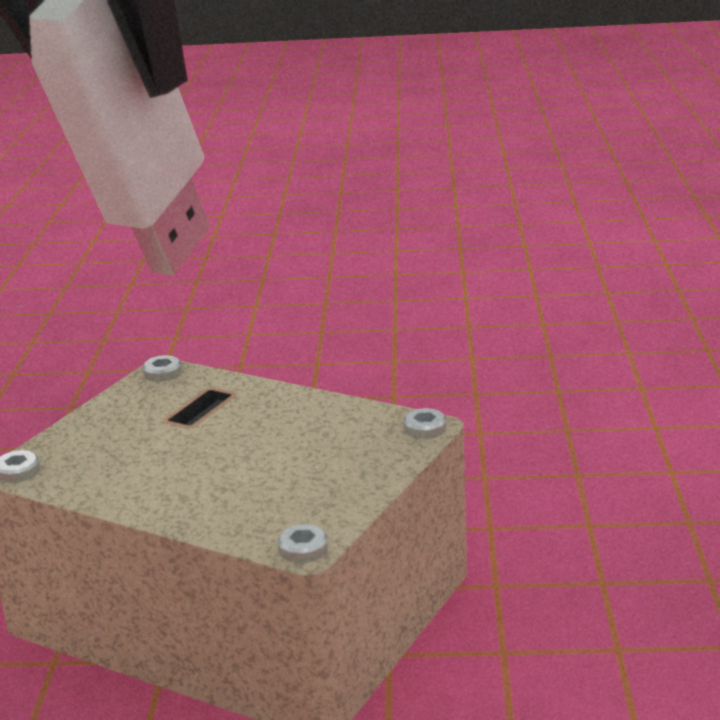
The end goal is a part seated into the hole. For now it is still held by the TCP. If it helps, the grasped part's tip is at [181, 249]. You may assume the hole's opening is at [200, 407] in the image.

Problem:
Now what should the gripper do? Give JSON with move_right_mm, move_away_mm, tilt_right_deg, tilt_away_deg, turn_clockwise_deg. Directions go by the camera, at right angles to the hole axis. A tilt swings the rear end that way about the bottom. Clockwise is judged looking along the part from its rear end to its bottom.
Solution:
{"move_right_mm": 0.0, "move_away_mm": 0.1, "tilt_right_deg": 13, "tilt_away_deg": 17, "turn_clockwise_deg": 0}

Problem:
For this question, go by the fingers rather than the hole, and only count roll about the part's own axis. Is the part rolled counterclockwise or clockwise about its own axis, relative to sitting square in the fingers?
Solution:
clockwise
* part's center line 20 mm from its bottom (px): [139, 149]
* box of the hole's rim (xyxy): [166, 389, 233, 426]
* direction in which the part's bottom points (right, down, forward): [0.22, 0.69, 0.69]
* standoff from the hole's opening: 28.4 mm
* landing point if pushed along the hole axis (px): [200, 407]
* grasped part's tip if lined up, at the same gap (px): [181, 249]
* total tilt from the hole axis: 22 degrees
